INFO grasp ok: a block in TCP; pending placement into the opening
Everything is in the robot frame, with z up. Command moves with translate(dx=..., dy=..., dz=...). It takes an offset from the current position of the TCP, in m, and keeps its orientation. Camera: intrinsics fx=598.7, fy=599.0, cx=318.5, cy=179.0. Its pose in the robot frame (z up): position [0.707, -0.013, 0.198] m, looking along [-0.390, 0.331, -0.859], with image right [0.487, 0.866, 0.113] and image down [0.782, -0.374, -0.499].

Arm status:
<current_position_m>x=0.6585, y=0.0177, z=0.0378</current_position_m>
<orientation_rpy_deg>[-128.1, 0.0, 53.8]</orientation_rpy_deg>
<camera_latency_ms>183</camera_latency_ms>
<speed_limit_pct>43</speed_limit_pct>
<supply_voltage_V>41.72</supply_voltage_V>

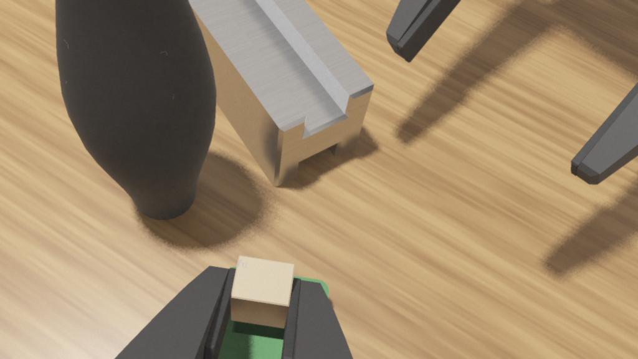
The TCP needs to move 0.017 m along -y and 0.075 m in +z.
translate(dx=0.0000, dy=-0.0170, dz=0.0750)
